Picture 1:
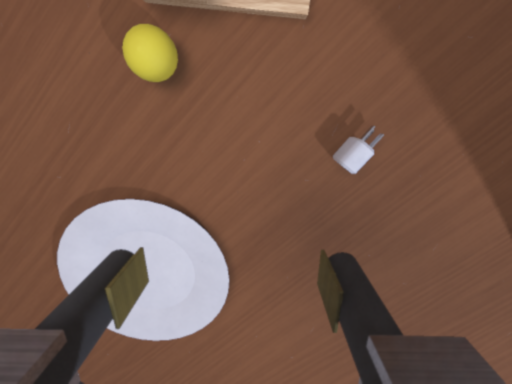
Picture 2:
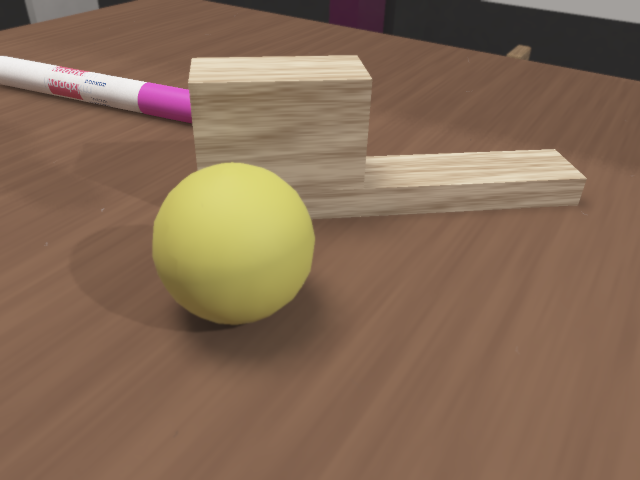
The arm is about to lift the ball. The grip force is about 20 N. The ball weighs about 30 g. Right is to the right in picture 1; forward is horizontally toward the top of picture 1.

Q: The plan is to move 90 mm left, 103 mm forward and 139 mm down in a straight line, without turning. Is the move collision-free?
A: Yes
